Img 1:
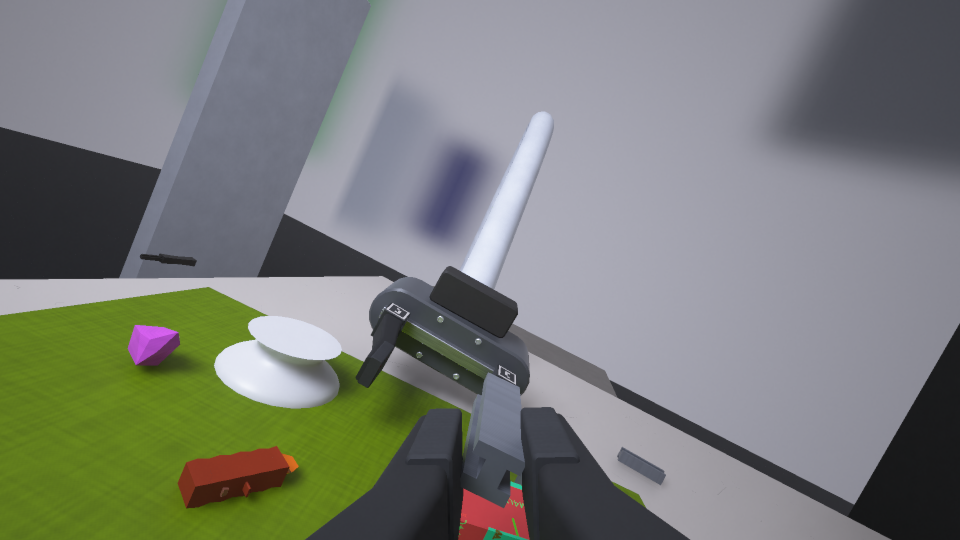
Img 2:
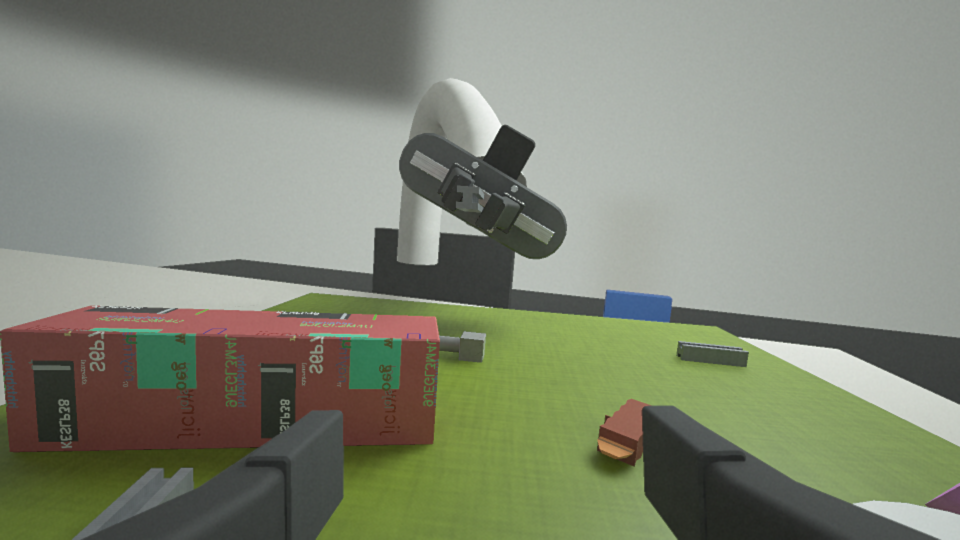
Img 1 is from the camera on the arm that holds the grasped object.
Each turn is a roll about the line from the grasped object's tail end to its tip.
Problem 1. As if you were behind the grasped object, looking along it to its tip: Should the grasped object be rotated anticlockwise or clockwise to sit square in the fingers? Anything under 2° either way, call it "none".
anticlockwise
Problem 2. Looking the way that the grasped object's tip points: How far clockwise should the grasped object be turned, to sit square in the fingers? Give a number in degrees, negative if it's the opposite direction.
-26
